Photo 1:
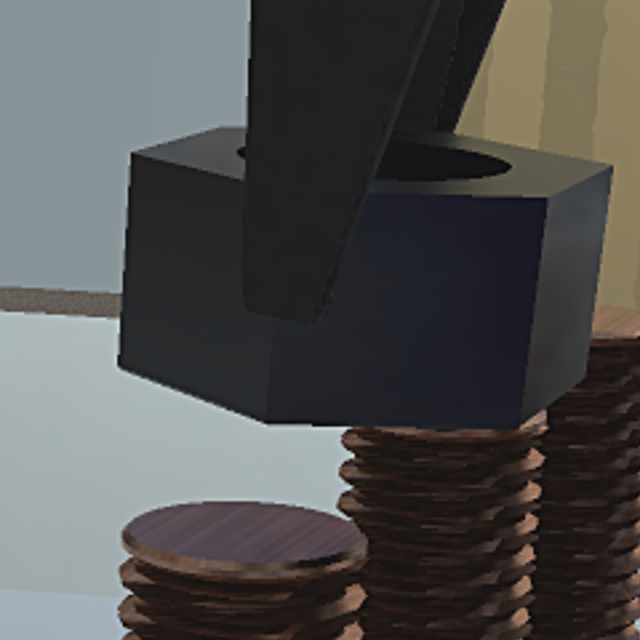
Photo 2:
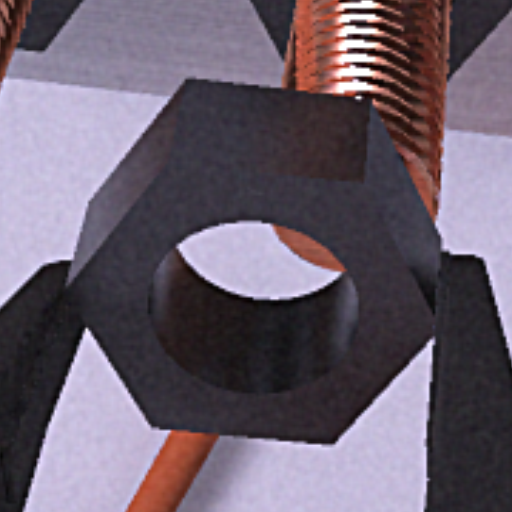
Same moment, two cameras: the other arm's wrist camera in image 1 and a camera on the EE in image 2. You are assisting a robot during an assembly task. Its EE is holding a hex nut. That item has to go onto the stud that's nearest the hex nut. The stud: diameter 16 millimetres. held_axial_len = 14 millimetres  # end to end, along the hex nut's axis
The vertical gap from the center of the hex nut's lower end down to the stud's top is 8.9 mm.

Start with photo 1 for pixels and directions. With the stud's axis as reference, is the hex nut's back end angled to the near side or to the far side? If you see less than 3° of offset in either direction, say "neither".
neither
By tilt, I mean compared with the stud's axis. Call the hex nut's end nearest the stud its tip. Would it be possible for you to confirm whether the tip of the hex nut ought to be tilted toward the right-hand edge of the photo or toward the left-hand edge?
It ought to be tilted toward the right-hand edge.
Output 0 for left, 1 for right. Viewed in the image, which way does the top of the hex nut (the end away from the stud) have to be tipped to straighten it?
0
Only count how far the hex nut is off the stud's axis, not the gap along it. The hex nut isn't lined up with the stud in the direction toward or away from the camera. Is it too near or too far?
Too far
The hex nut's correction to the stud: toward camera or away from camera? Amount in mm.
Toward camera, 5.1 mm.
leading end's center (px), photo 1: [350, 376]
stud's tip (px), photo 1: [243, 530]
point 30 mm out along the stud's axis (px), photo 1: [265, 37]
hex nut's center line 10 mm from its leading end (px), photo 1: [366, 217]
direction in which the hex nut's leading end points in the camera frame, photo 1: [-0.03, 0.93, 0.36]
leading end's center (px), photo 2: [267, 218]
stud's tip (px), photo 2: [351, 207]
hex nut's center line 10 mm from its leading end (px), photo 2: [257, 284]
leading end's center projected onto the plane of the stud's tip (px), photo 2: [277, 160]
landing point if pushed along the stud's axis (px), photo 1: [342, 513]
